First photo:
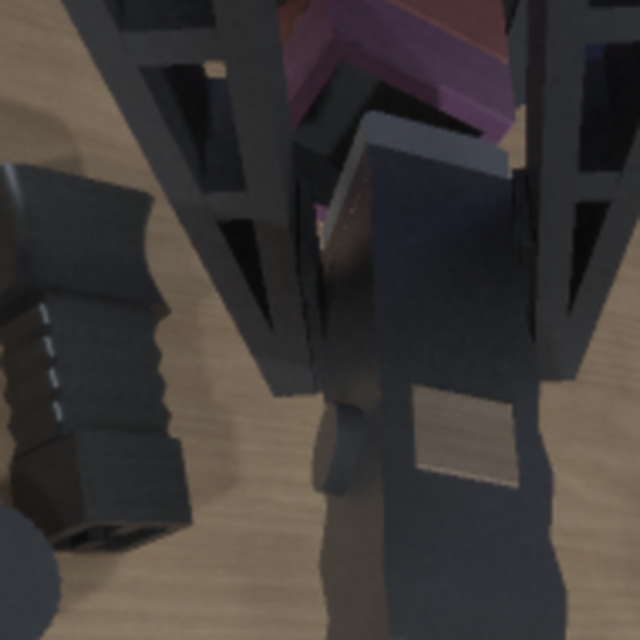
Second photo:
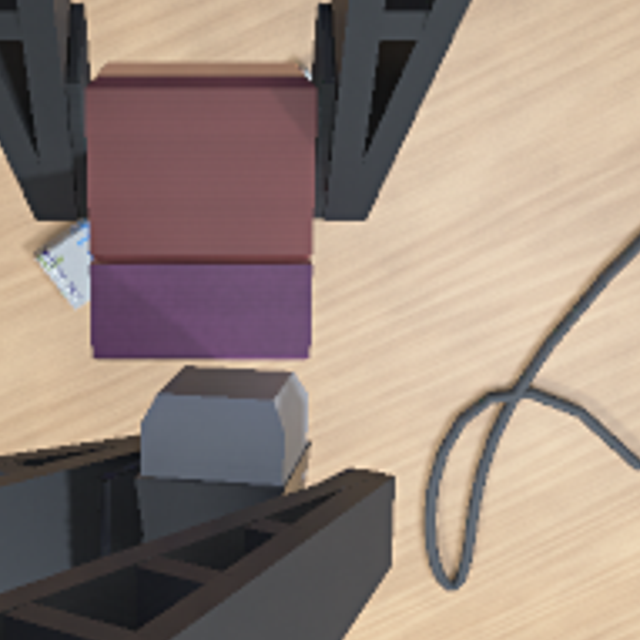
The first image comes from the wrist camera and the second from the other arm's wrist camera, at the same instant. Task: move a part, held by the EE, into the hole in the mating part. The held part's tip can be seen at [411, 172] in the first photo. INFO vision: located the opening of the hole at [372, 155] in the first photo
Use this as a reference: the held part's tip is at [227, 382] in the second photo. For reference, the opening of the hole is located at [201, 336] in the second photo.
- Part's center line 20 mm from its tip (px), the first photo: [421, 330]
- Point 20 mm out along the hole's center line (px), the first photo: [377, 309]
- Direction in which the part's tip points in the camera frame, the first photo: [-0.06, -0.83, 0.55]
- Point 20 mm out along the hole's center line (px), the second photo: [201, 534]
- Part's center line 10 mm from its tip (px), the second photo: [226, 483]
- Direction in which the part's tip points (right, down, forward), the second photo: [0.00, -0.94, -0.34]
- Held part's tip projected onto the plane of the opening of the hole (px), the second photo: [227, 343]
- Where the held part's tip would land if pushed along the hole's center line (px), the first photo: [410, 145]

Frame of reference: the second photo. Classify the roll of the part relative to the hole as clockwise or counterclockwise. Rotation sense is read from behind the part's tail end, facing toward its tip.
Counterclockwise

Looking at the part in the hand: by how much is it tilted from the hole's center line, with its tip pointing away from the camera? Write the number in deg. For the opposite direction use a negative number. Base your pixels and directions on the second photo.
0

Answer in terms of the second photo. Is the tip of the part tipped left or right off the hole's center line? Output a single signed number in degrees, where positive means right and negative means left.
0

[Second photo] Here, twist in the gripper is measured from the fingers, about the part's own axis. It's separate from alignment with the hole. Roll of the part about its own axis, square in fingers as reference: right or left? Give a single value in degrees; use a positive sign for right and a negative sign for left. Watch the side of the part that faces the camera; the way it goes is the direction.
21

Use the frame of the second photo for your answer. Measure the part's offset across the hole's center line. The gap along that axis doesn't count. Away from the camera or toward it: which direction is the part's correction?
Away from the camera.

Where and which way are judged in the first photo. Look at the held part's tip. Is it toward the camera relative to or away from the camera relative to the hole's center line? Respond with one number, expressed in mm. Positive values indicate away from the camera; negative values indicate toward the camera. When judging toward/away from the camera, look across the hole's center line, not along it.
-1
